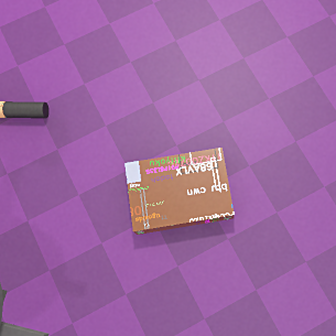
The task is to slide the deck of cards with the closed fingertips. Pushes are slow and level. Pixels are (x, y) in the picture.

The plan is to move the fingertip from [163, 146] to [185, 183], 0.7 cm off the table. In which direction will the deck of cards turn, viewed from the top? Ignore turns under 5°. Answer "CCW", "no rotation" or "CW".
CW
